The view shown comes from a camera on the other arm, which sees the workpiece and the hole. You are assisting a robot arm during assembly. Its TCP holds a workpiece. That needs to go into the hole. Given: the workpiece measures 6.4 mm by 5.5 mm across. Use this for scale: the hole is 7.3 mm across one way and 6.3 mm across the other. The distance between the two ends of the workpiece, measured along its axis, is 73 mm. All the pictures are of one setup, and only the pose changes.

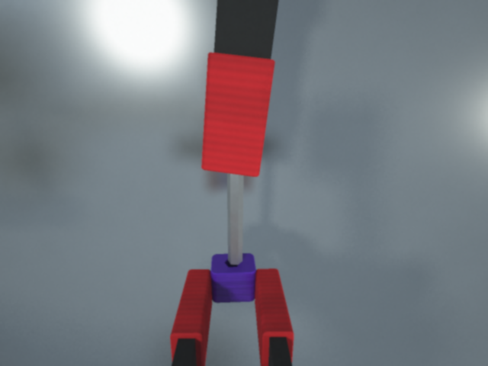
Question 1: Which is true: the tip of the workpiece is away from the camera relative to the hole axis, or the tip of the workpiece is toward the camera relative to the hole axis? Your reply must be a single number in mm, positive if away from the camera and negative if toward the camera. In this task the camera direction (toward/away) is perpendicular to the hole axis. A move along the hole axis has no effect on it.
0
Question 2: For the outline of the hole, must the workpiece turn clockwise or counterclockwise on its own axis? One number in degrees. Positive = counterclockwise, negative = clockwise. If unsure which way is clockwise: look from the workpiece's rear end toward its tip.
9
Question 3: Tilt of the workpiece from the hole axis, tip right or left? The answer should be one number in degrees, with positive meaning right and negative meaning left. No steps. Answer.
0

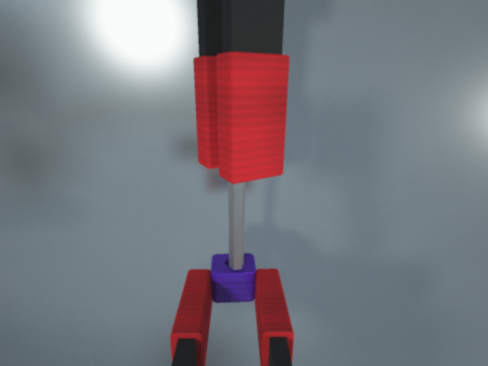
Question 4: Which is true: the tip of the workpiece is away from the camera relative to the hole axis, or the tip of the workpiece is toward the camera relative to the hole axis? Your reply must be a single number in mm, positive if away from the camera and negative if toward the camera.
-4
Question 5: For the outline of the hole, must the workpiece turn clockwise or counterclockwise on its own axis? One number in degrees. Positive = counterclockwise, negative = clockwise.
-8
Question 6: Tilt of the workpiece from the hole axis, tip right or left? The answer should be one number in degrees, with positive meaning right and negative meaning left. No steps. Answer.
0

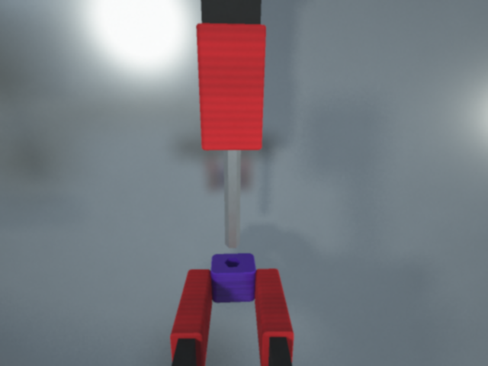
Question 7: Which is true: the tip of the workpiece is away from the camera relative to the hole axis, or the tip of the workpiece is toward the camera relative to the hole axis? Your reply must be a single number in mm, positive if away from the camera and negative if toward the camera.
0
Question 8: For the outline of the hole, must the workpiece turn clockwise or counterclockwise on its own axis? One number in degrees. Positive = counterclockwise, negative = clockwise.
0
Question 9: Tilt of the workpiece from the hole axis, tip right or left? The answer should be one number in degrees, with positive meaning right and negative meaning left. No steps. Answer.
0

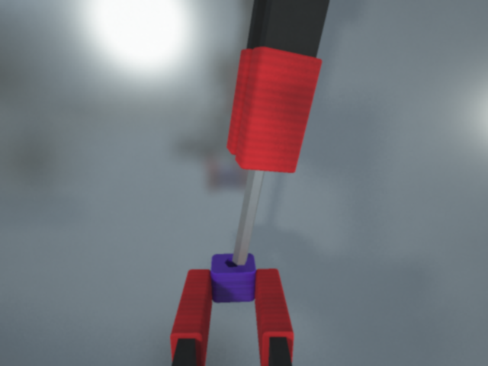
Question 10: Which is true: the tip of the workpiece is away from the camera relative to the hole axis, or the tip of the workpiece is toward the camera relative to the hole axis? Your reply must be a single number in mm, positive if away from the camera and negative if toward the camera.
-3
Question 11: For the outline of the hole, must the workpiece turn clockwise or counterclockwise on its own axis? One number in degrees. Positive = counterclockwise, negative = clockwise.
-11
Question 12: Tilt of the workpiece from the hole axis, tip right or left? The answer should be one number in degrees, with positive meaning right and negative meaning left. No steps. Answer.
-9

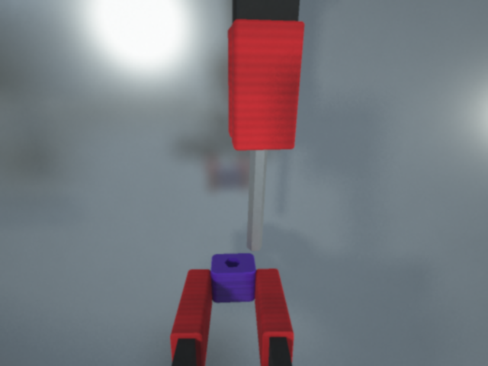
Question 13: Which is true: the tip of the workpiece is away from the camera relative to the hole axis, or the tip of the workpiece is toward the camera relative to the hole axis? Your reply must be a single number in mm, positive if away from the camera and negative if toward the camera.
-3
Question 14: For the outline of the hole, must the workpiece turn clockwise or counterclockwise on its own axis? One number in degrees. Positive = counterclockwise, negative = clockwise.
-4
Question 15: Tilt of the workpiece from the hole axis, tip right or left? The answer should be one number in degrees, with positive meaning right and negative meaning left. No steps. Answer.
-1

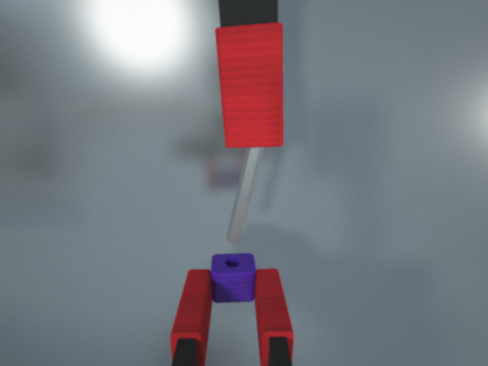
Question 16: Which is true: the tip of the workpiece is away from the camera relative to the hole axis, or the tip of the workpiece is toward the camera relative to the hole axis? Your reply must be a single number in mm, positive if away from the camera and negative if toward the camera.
2
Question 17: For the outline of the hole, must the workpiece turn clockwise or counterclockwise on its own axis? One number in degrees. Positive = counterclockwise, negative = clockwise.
10
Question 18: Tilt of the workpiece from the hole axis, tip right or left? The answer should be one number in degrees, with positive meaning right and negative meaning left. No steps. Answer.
-12
